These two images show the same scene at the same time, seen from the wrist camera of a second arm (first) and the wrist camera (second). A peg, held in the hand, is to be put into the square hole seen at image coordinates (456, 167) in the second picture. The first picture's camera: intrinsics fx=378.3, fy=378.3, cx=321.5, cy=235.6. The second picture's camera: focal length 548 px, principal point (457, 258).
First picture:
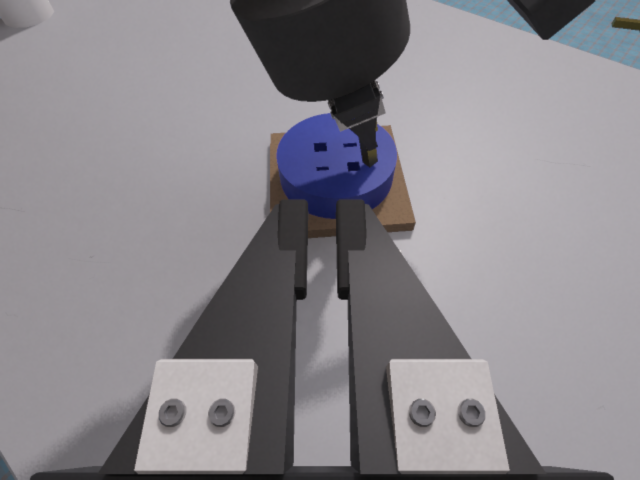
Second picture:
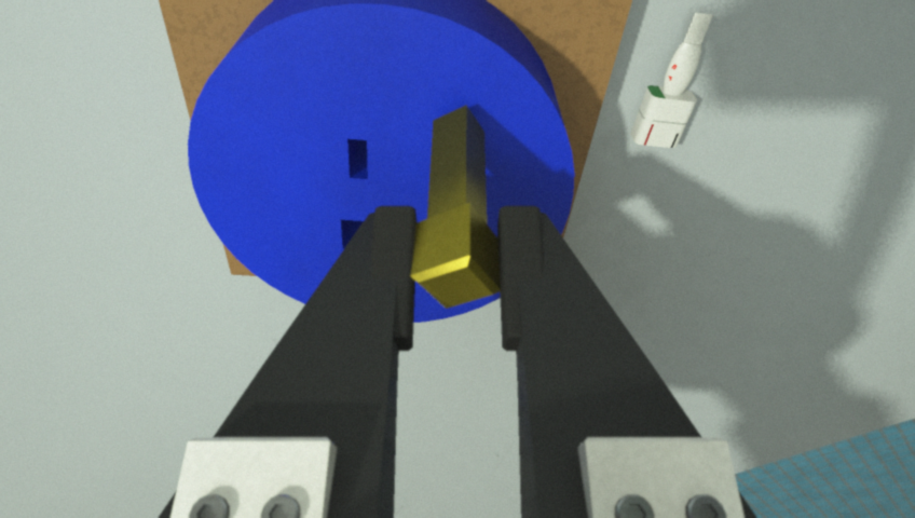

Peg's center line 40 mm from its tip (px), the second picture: (456, 286)
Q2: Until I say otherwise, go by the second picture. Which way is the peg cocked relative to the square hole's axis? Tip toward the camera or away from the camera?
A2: Toward
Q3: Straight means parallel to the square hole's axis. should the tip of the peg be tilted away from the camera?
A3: yes
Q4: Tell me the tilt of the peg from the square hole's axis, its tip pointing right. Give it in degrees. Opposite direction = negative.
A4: 1
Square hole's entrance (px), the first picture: (353, 166)
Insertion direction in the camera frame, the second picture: [0.00, -0.68, 0.74]
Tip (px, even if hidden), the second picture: (459, 124)
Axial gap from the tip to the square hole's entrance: 2.2 mm
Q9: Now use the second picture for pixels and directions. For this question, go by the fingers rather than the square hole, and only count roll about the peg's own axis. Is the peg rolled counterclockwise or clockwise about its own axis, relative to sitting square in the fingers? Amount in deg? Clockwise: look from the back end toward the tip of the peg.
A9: Counterclockwise, 30 deg
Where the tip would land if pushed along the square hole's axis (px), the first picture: (370, 164)
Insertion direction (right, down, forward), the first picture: [0.03, 0.56, 0.83]
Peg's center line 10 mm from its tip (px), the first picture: (368, 152)
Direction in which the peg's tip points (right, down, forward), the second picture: [0.01, -0.79, 0.61]
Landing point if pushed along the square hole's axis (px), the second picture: (459, 119)
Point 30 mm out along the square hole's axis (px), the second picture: (456, 259)
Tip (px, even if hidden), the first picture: (370, 162)
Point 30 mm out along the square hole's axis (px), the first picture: (355, 133)
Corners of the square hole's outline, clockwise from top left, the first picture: (346, 162), (359, 161), (360, 170), (348, 171)
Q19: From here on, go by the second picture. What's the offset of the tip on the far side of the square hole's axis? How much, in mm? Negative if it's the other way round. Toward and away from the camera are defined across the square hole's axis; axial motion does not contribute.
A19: -11.7
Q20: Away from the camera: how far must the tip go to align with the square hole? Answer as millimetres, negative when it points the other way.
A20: 11.7
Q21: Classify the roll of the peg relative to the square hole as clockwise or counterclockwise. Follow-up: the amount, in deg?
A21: Counterclockwise, 35 deg
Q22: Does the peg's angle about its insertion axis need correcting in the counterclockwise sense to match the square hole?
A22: No.
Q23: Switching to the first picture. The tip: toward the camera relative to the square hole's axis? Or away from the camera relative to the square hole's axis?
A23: Away
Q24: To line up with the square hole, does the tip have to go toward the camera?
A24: Yes
